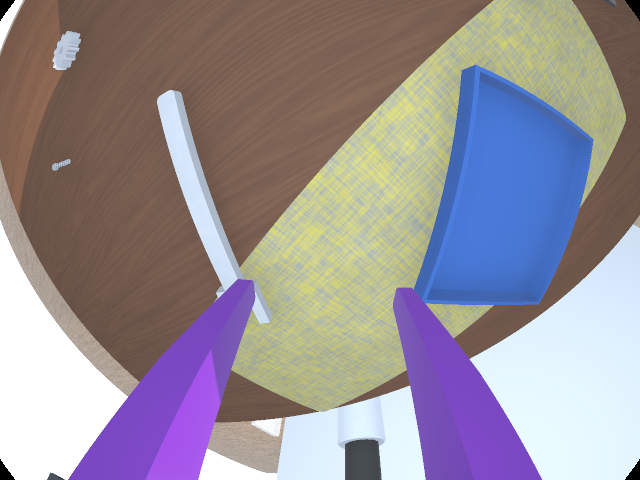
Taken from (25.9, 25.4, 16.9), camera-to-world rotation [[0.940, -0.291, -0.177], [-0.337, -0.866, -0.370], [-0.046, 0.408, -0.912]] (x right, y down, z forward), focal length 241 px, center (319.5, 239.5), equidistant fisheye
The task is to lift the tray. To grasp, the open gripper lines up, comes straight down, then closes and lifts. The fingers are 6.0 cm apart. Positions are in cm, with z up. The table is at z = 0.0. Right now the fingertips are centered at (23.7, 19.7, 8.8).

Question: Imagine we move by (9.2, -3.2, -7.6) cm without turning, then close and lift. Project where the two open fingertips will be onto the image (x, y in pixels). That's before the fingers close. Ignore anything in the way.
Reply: (419, 227) and (484, 231)

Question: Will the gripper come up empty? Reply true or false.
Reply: false

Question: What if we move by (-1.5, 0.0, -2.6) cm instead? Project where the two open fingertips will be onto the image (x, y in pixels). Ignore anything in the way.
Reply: (244, 267) and (356, 273)

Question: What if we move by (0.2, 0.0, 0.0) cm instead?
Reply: (259, 287) and (399, 294)

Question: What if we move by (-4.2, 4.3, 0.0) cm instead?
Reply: (142, 230) and (260, 235)
